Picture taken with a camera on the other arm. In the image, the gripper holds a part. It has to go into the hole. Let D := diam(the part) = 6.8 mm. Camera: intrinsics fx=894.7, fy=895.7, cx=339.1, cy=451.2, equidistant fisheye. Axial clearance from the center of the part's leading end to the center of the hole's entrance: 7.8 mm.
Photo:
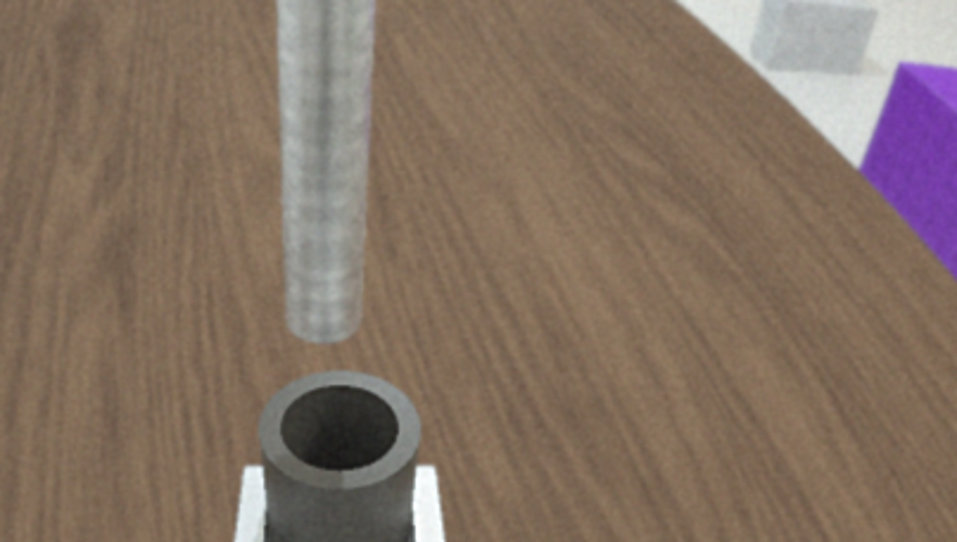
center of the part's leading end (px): (323,317)
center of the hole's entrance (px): (339,426)
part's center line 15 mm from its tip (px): (324,173)
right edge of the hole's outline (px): (398,425)
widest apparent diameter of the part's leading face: 76 px
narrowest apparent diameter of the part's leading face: 49 px
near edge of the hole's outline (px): (340,471)
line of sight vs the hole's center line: 44°
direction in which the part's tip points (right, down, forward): [-0.02, 0.65, 0.76]

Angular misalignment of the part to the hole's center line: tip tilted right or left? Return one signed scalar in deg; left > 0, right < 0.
1

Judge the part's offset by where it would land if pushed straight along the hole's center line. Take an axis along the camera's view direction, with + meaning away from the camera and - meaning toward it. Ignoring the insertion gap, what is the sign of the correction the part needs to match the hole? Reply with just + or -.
-
